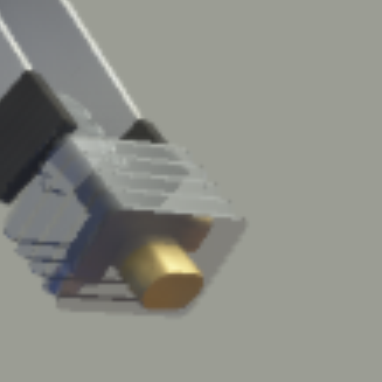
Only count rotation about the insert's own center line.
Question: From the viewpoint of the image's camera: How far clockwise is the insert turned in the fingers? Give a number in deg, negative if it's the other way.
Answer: -13
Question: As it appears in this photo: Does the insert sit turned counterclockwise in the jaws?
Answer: Yes
